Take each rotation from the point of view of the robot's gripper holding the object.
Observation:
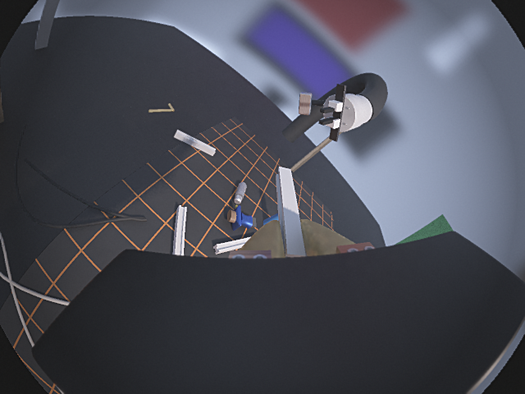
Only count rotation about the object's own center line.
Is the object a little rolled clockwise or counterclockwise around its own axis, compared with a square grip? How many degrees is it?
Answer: Clockwise, 16°
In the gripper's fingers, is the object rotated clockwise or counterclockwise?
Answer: Clockwise
